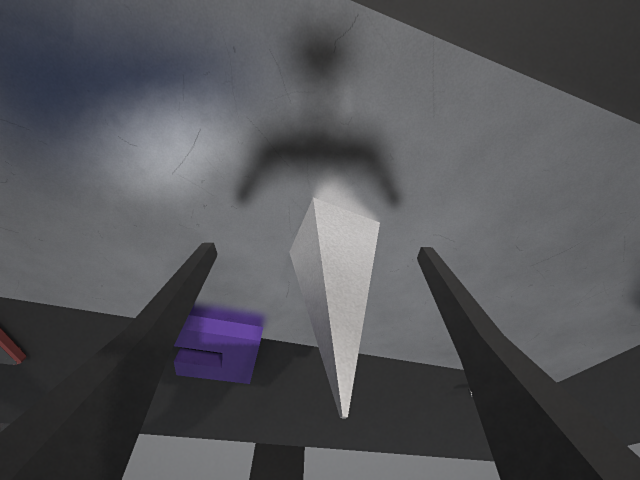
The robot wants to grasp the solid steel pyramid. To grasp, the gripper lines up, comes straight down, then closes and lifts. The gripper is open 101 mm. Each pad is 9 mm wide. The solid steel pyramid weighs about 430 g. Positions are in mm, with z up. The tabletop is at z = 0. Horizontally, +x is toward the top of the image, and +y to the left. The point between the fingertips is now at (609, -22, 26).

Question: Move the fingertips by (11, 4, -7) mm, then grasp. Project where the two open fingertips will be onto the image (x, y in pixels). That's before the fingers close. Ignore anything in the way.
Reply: (206, 222) and (410, 226)

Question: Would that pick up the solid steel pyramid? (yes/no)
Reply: no

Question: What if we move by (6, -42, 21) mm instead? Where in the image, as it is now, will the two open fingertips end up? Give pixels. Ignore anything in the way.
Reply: (294, 269) and (541, 274)

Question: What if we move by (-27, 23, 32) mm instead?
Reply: (156, 338) and (378, 342)

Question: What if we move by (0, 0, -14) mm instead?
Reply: (225, 232) and (410, 235)
